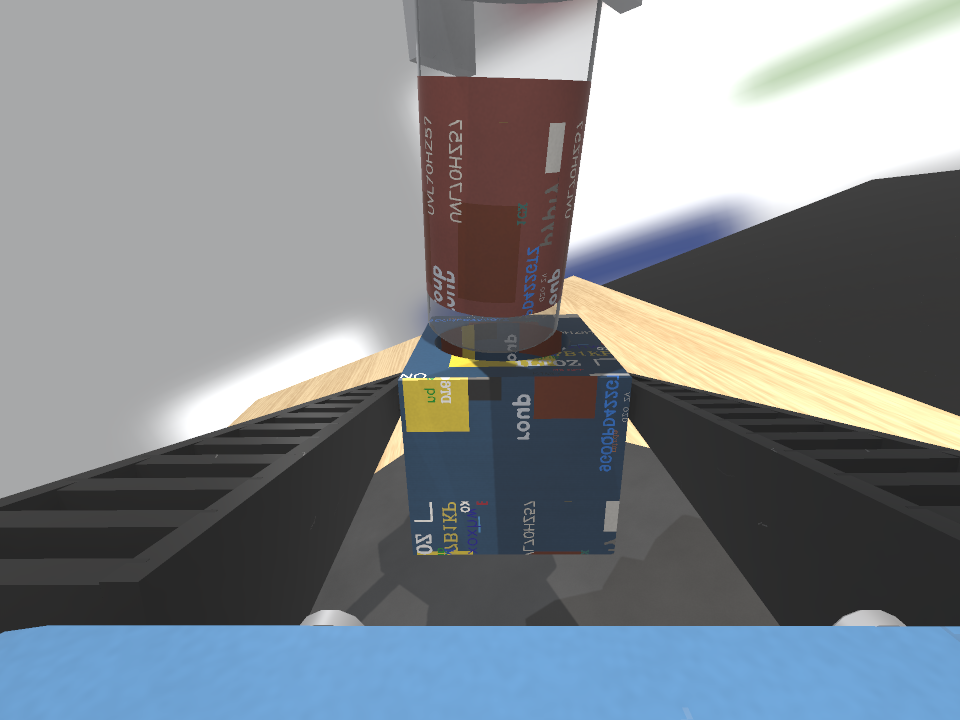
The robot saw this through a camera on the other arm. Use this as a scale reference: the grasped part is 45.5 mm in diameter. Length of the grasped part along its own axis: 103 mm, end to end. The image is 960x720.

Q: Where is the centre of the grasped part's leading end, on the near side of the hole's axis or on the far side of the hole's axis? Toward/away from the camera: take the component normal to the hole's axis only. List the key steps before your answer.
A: Leading end at (492,322), hole at (501,339)
Gap along the axis ≈ 5.1 mm
Pushed straight in, it lands at (492,336)
Its miss has a component of 2.9 px to the far side
Scale that way ≈ 0.79 px/mm
Offset = 2.9 / 0.79 = 3.7 mm
So: Far side
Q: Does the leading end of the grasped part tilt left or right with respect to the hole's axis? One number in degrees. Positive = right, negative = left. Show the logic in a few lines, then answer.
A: Leading end at (492,322)
50 mm back along its center line: (499,170)
If it were straight, that would be at (490,169)
The difference has a component of 8.7 px right
At about 3.28 px/mm, that's 8.7 / 3.28 = 2.7 mm
Its tail end leans asin(2.7 / 50) = 3° that way, so its leading end points left
So: -3
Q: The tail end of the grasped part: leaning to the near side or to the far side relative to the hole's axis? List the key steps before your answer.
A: If it were straight, the grasped part would be seen about 76° from end-on
It's seen about 62° from end-on
Its tail end leans 76 - 62 = 14° to the near side, so its leading end points to the far side
So: Near side
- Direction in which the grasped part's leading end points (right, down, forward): [-0.03, 0.84, 0.54]
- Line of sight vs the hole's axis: 74°
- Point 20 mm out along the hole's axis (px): (501,281)
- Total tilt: 14°
